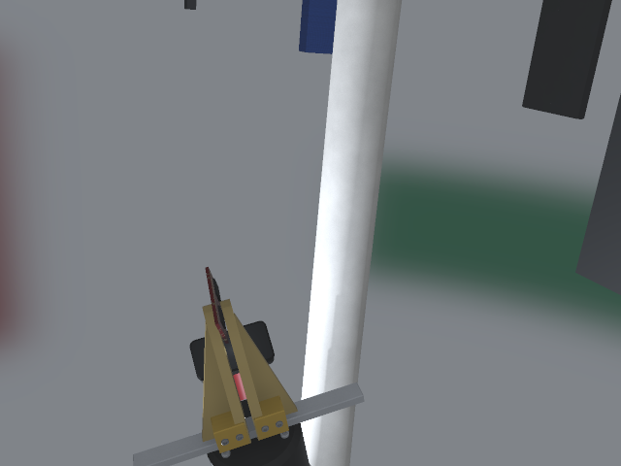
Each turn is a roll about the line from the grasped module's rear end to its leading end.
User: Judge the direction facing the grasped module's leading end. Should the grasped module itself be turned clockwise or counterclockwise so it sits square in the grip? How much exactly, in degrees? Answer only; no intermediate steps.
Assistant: Counterclockwise, 4 degrees
